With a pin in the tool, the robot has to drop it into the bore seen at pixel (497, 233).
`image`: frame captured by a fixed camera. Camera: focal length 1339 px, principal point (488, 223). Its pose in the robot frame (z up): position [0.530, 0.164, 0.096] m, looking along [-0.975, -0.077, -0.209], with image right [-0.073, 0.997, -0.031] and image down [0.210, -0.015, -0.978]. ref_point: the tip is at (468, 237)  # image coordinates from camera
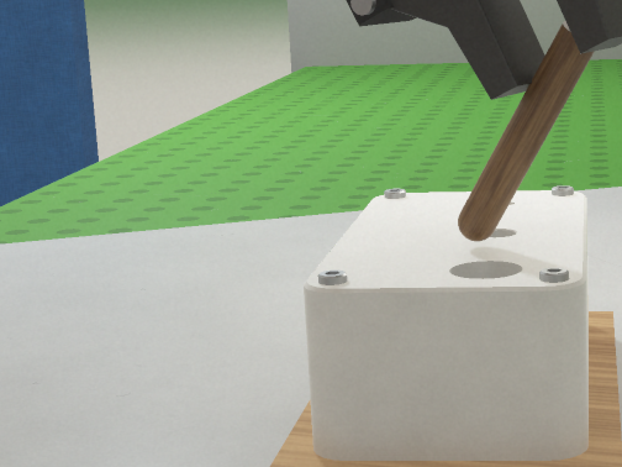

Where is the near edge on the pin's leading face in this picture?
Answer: (467, 241)

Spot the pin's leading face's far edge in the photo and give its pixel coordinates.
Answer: (469, 233)

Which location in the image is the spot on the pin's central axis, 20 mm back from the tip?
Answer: (515, 152)

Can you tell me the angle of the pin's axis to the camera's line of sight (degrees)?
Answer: 64.3

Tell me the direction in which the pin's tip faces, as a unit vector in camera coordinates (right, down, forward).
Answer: [-0.44, 0.79, 0.42]

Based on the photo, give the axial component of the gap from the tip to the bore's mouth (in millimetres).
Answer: 1.7

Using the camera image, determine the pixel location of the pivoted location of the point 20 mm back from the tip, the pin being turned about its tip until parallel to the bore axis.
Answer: (465, 134)

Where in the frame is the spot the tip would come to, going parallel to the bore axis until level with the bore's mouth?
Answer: (469, 245)

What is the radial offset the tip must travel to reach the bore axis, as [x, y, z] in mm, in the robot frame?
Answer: [-11.0, 4.7, 0.0]

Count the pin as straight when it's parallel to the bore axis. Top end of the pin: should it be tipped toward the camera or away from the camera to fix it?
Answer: away

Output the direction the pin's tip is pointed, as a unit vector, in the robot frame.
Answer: [-0.21, -0.48, -0.85]

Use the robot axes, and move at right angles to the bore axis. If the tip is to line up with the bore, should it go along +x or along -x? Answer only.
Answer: -x

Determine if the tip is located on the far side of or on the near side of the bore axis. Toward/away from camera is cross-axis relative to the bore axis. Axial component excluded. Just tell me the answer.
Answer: near side

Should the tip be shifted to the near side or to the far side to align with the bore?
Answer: far side

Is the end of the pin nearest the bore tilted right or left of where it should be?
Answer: left

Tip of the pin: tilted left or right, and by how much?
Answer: Left by 27.6°

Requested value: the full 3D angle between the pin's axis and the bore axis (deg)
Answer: 31.8
